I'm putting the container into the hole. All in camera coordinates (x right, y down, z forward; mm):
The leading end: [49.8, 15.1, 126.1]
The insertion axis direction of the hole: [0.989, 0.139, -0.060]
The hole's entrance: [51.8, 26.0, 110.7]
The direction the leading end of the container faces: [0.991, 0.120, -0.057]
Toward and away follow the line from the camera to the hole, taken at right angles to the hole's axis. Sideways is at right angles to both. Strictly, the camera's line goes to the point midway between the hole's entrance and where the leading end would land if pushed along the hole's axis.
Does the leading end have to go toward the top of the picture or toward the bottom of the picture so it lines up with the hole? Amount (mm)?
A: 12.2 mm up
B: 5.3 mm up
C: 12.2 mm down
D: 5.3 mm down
C
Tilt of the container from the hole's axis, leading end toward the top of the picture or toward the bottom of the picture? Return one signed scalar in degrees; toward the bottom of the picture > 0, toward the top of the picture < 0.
-1
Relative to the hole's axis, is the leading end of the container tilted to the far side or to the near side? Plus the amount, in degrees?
0 degrees
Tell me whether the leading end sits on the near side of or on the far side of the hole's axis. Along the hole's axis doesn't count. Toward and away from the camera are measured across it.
Far side
